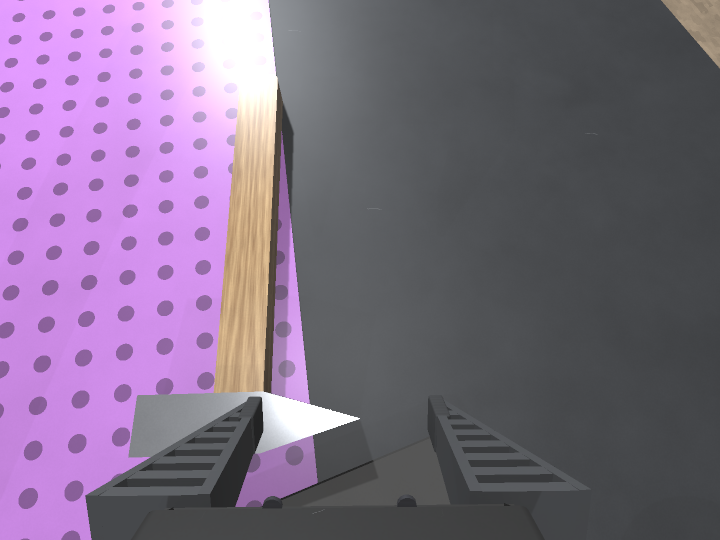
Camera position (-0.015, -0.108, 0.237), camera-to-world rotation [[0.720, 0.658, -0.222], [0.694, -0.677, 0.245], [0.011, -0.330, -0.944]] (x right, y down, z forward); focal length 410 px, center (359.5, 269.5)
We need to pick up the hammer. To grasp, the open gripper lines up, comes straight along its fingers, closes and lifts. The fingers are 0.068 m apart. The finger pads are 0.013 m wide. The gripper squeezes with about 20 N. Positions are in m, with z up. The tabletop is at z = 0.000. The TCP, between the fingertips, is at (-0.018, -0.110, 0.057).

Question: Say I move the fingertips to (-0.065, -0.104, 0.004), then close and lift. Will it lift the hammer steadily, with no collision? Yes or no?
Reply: No
